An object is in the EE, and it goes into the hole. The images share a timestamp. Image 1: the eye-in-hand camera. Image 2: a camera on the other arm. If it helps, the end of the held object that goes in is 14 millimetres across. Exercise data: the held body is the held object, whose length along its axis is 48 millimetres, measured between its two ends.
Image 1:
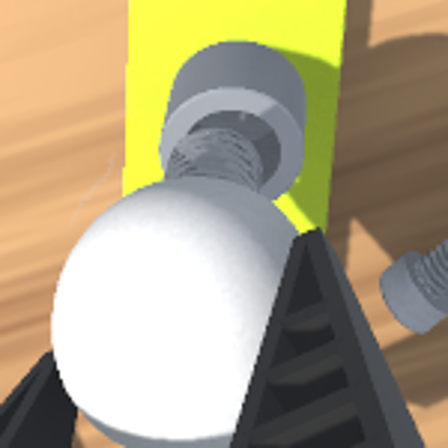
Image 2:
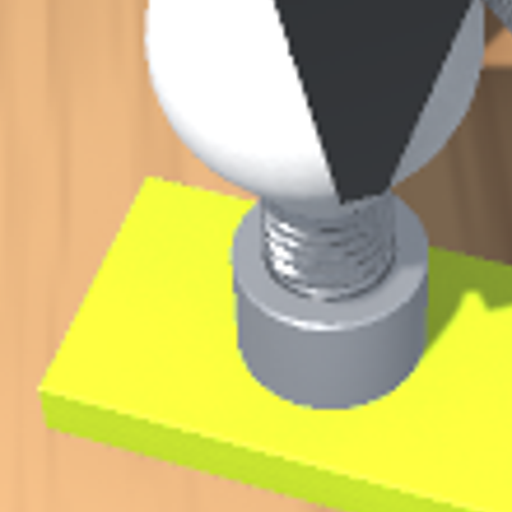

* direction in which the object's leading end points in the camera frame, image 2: [0.08, 0.63, 0.77]
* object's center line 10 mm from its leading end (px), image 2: (325, 188)
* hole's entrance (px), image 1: (231, 152)
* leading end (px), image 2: (329, 249)
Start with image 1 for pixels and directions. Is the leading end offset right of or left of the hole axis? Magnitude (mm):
2.1 mm left
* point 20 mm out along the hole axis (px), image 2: (326, 123)
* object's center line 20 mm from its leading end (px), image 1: (200, 250)
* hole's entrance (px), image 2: (329, 248)
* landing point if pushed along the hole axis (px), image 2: (329, 265)
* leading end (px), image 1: (215, 166)
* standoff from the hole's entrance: 2.7 mm
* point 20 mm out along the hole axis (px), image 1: (221, 236)
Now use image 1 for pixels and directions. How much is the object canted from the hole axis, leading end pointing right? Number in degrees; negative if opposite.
1
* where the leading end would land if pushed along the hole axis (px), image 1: (216, 156)
